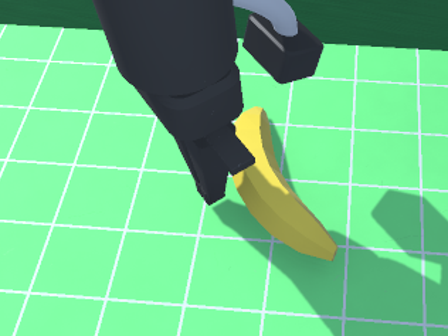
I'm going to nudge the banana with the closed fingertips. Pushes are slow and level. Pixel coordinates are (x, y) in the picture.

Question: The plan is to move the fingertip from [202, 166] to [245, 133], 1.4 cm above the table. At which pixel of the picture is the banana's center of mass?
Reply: [267, 180]

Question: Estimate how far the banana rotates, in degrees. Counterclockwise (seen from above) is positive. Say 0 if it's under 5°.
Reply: -20
